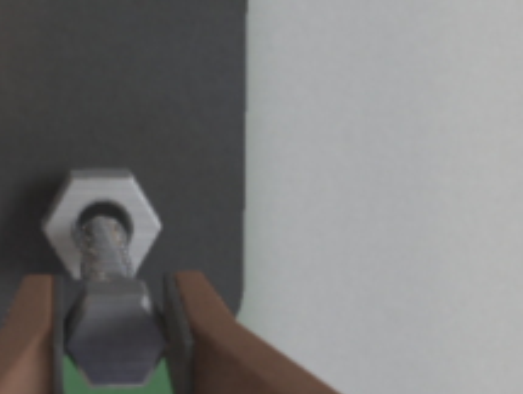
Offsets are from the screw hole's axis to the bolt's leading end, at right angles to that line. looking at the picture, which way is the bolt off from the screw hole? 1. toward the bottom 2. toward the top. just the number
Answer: 1
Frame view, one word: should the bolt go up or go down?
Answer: up
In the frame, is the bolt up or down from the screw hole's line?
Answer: It's down from the line in the frame.
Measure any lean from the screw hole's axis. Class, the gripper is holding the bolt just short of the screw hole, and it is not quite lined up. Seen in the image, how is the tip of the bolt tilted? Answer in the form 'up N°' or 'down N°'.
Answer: up 3°
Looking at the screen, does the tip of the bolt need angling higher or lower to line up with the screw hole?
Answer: Lower
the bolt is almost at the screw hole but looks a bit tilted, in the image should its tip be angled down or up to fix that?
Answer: its tip should be angled down.
